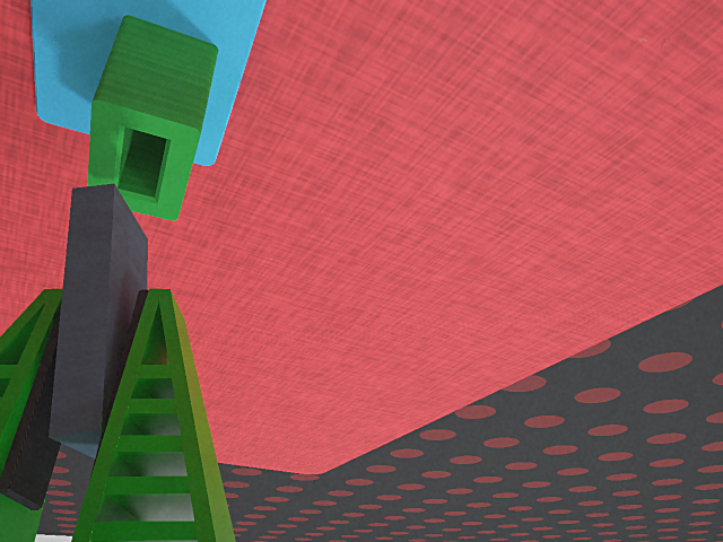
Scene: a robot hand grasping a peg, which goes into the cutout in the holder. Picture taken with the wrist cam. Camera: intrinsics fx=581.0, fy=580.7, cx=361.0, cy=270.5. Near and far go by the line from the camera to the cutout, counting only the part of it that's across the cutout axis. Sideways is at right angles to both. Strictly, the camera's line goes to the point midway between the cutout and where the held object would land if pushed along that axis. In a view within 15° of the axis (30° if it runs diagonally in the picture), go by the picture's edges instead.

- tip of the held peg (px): (113, 215)
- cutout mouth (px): (140, 167)
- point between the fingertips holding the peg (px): (117, 305)
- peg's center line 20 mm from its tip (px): (108, 312)
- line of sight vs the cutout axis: 51°
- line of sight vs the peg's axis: 56°
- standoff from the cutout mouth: 12.5 mm
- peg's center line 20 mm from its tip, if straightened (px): (85, 309)
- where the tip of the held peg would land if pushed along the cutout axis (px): (127, 165)
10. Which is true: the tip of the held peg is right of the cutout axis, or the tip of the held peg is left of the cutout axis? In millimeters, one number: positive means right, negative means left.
-2.3
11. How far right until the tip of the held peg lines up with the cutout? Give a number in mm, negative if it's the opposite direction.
2.3
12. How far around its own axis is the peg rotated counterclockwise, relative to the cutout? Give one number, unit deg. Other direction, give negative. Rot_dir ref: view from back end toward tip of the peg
23
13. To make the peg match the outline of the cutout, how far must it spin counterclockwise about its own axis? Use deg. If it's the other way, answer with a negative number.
-23
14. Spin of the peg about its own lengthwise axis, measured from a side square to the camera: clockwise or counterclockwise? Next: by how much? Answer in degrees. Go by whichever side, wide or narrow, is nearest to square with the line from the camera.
21° counterclockwise
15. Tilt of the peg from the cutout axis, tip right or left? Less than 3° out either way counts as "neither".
left
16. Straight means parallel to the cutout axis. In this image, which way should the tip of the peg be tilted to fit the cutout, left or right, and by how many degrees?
Right, 10 degrees
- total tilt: 10°
